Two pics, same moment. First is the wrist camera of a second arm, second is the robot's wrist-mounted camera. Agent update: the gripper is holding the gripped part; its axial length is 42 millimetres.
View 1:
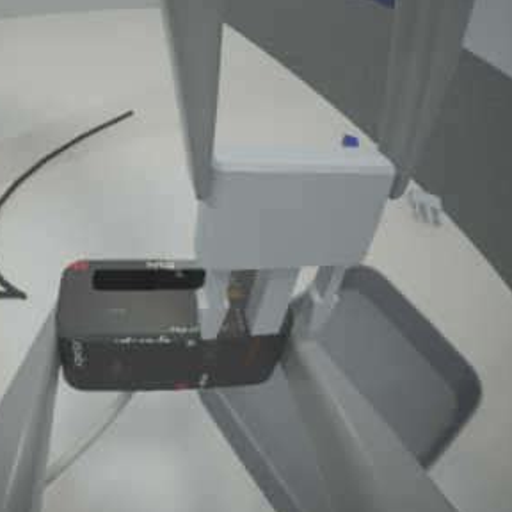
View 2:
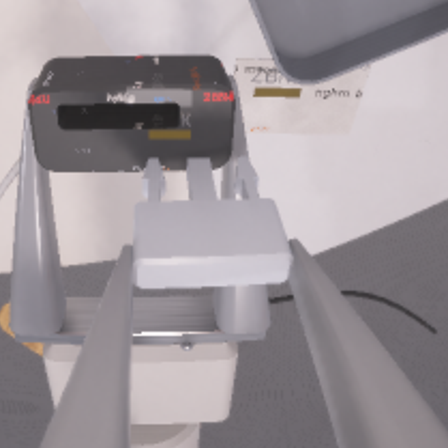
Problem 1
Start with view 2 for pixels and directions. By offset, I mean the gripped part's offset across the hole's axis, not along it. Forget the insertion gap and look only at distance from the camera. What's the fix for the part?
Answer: Move it toward the camera.
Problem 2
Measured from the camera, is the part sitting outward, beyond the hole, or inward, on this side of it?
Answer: Outward
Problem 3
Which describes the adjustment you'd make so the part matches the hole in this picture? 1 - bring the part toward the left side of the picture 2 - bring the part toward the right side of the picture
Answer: 1
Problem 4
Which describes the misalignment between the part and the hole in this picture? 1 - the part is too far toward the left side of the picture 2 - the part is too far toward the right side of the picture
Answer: 2
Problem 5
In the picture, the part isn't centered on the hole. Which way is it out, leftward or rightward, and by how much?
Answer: Rightward, 21.0 mm
